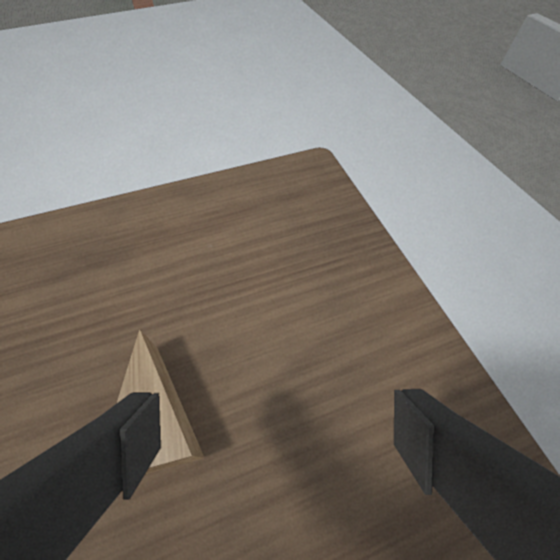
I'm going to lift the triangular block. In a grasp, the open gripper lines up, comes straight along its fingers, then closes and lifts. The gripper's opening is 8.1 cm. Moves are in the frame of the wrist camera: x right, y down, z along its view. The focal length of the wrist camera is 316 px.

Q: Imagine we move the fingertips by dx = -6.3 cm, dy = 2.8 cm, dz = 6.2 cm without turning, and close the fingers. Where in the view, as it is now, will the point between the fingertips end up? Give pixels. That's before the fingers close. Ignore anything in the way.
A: (162, 419)

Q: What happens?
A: It's held firmly, and lifts cleanly.
